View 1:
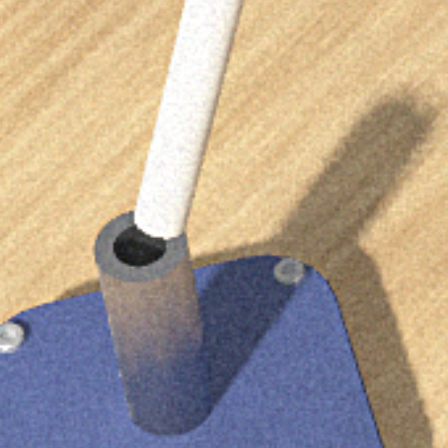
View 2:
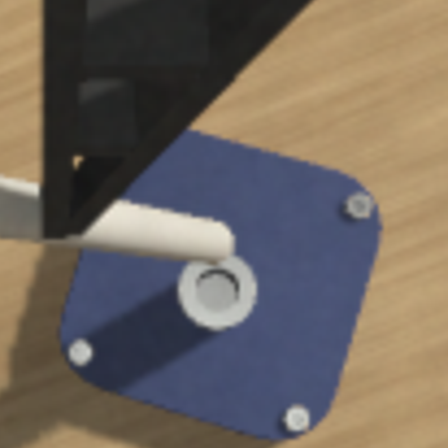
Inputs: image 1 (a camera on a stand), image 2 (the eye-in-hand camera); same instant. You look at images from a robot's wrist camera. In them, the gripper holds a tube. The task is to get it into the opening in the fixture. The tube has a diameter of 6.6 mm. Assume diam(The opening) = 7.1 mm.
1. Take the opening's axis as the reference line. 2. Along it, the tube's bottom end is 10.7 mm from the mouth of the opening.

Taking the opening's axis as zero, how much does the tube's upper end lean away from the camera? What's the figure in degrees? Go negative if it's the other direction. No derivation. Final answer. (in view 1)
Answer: 8

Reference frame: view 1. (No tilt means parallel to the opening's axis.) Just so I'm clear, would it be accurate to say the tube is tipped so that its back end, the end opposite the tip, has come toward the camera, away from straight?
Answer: No

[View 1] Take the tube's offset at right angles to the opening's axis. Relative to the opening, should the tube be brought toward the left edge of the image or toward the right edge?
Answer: It should be brought toward the left edge.

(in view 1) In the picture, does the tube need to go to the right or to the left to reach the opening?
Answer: It needs to go to the left.

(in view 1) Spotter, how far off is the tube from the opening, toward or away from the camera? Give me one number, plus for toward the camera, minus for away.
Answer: +5.9 mm

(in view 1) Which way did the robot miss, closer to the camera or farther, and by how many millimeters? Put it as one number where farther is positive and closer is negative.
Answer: -5.9 mm

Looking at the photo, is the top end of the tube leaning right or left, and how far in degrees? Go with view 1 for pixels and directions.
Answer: Right, 19°
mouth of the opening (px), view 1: (140, 245)
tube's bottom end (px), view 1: (160, 220)
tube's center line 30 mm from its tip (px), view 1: (209, 21)
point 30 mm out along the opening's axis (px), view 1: (108, 82)
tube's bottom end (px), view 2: (212, 243)
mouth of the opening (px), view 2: (217, 289)
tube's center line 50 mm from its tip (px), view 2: (66, 218)
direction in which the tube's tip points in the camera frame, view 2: [0.47, 0.06, 0.88]
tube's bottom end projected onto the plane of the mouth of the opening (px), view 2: (211, 248)
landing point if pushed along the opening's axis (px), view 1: (170, 276)

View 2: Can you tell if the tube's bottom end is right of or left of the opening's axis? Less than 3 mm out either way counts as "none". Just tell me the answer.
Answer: none

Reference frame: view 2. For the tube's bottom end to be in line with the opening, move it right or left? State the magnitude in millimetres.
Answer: right, 0.8 mm
